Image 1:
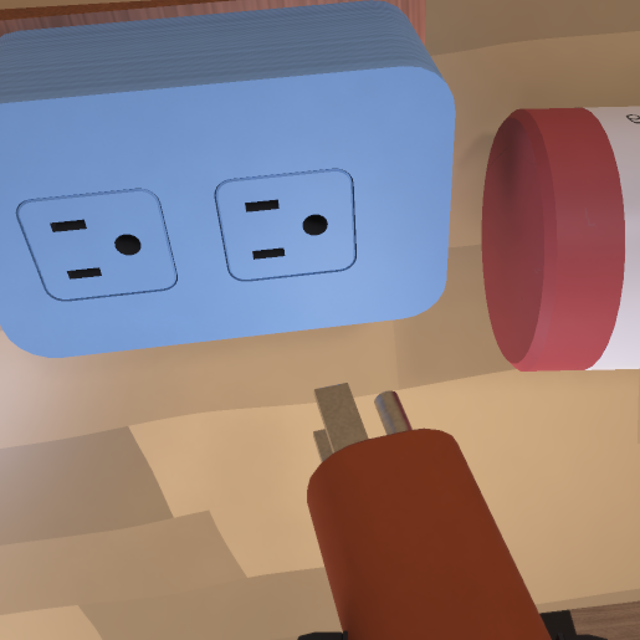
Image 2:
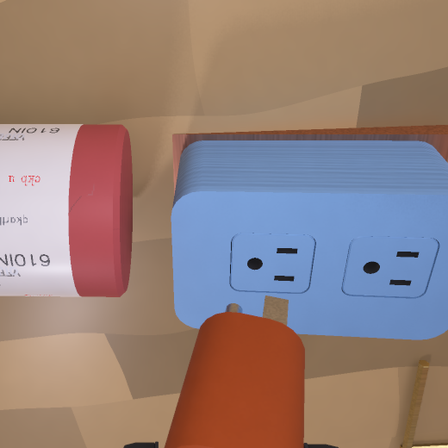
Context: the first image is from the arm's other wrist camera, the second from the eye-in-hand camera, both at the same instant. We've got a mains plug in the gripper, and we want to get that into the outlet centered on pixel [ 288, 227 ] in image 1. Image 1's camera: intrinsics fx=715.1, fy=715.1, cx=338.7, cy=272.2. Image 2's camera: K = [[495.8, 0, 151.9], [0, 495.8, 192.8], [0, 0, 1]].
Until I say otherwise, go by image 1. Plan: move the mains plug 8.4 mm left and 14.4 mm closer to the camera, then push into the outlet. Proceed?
No. Tilt the mains plug's back end 9° left and 6° closer to the camera, pivoting on its tip. Turn it 4° counterclockwise, as seen from its back end. Then make that move, and slide it straight in.
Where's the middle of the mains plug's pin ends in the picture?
x=355, y=403
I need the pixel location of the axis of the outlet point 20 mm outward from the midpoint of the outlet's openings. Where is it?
x=294, y=283
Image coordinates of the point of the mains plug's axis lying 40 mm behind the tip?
x=433, y=612
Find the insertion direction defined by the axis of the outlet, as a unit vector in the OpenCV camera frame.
[-0.11, -0.60, 0.79]
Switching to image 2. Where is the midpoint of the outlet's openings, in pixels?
x=271, y=264
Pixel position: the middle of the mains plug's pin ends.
x=255, y=313
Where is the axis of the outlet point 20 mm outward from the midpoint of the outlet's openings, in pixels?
x=276, y=302
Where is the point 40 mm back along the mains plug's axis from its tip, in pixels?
x=237, y=429
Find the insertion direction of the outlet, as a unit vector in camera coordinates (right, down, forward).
[0.12, -0.50, 0.86]
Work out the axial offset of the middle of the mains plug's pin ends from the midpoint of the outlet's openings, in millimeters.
40.5 mm
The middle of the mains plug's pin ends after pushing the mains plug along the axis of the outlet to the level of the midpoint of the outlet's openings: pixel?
x=248, y=232
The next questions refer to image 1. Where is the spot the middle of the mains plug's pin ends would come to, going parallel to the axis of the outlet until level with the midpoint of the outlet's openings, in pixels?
x=332, y=273
